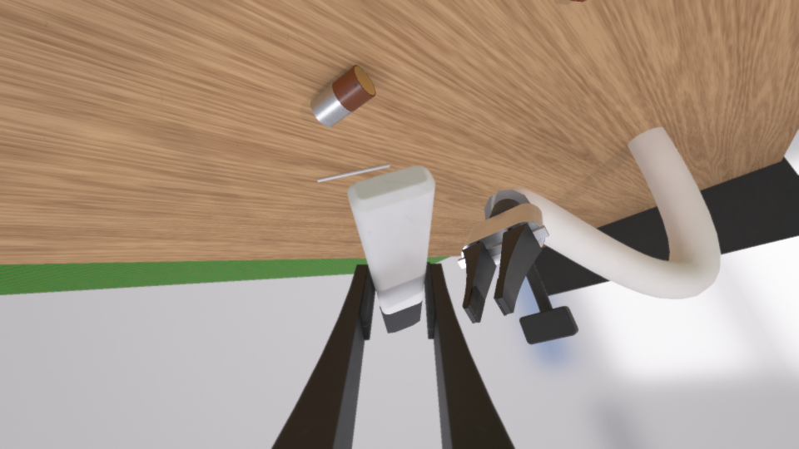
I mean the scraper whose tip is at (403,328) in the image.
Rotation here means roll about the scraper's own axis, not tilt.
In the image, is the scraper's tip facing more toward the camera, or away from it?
away

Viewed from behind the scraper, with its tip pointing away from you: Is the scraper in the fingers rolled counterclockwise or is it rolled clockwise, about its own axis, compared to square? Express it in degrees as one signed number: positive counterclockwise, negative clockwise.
+20

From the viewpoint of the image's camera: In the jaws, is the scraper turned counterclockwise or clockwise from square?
counterclockwise
